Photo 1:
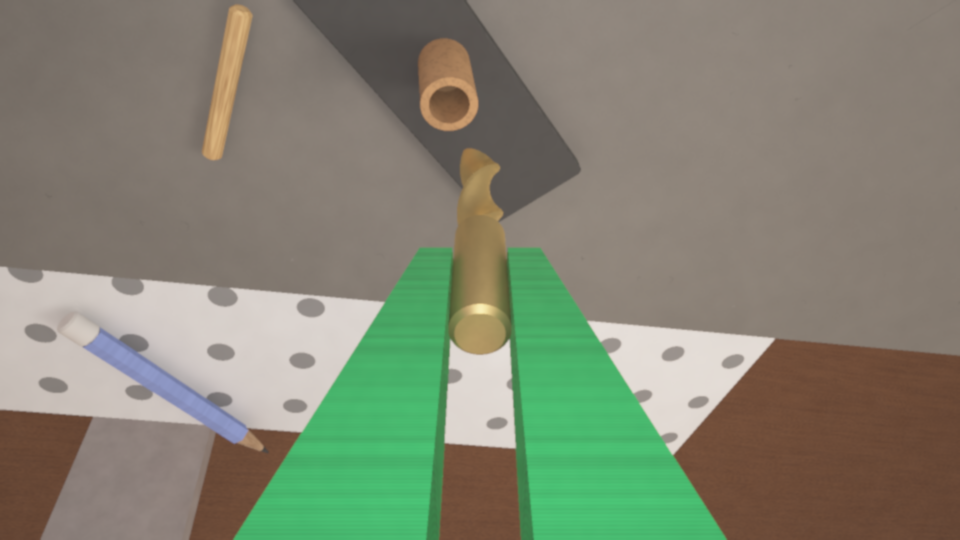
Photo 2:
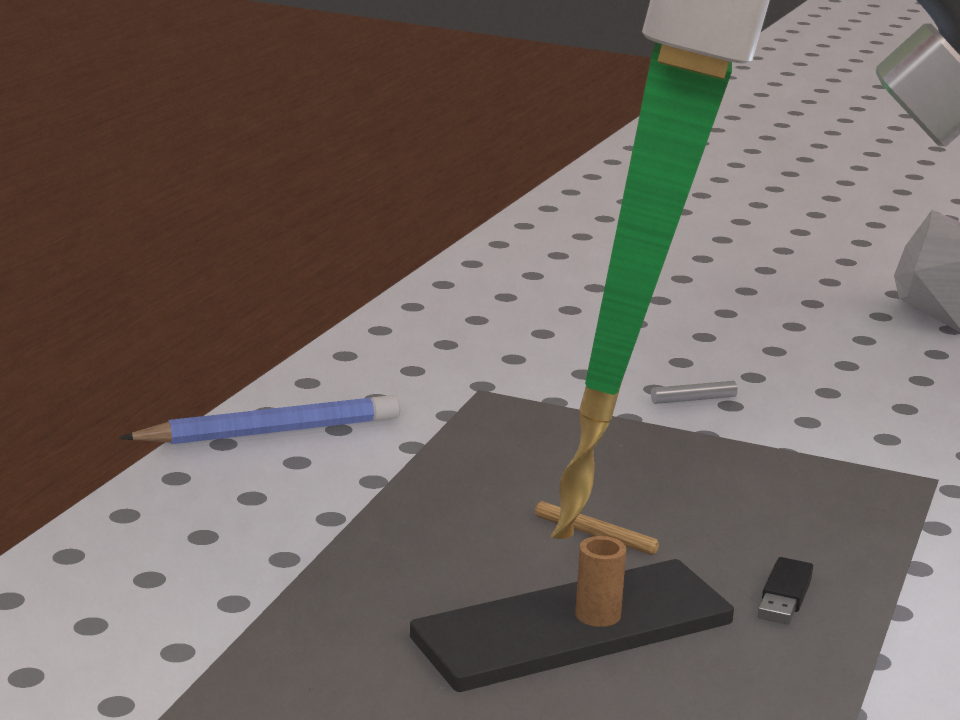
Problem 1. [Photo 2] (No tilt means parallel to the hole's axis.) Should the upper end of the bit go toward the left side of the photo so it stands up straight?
Yes
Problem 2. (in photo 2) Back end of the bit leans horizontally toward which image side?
Right
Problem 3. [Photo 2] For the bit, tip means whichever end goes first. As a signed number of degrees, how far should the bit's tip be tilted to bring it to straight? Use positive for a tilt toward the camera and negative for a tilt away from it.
-5°
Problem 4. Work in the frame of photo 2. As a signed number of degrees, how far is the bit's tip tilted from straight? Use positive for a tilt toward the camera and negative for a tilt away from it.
+5°
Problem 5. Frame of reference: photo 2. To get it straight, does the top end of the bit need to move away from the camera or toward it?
Toward
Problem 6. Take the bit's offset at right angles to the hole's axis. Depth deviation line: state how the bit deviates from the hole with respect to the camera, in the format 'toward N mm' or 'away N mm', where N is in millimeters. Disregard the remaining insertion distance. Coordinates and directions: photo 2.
toward 7.3 mm
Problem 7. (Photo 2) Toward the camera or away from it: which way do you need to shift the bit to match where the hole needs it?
Away
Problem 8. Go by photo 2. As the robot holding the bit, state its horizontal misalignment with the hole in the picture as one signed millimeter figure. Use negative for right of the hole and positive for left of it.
+14.7 mm
